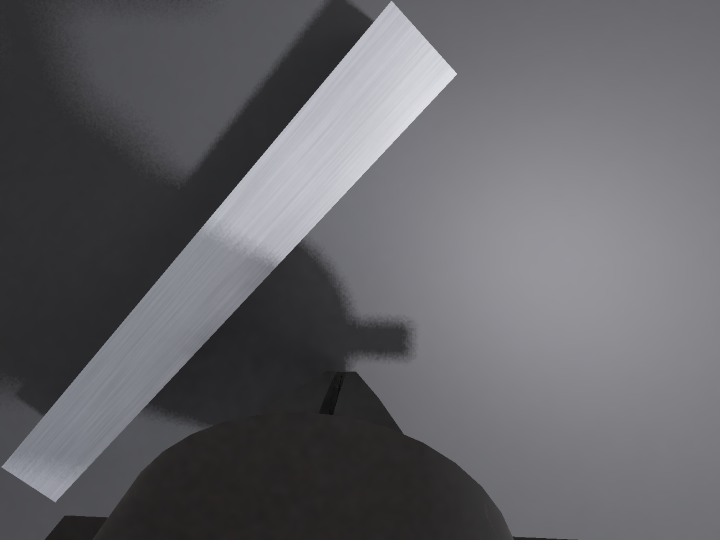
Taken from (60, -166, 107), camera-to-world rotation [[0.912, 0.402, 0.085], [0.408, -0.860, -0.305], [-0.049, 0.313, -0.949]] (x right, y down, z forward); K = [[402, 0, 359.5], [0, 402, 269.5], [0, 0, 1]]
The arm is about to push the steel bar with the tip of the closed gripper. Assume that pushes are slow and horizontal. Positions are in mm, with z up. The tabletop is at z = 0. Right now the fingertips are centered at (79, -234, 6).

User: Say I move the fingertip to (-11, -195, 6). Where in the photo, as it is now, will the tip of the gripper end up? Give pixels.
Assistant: (68, 127)

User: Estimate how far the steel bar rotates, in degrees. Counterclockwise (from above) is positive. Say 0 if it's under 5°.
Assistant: 44

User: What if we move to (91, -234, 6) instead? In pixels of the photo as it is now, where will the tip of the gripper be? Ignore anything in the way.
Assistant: (378, 404)

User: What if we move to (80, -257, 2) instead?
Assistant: (317, 435)
